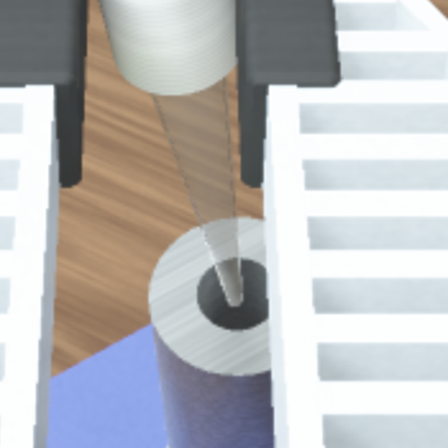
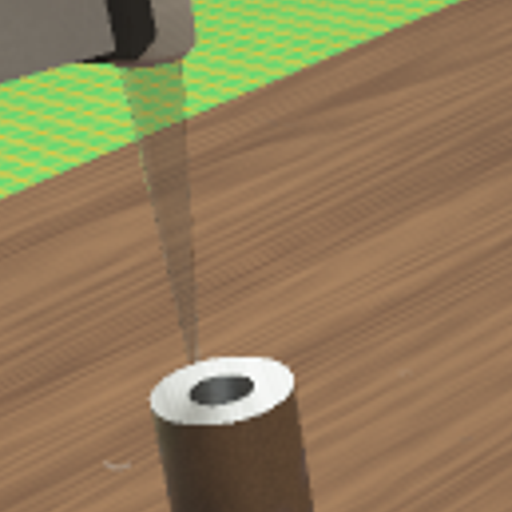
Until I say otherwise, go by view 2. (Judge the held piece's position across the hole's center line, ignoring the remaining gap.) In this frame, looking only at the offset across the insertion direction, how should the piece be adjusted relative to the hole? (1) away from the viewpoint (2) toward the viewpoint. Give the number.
2
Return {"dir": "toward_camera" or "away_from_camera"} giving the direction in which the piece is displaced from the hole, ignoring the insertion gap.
{"dir": "away_from_camera"}
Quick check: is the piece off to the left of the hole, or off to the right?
It's off to the left.
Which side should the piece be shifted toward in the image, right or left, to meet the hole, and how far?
Right, 2.4 mm
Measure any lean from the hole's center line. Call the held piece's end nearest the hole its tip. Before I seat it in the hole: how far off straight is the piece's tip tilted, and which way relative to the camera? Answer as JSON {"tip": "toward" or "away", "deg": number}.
{"tip": "toward", "deg": 4}
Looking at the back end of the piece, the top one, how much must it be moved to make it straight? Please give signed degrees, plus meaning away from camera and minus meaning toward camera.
-4°
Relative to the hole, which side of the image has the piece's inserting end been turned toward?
Left
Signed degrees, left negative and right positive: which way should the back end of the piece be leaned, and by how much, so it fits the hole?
-2°
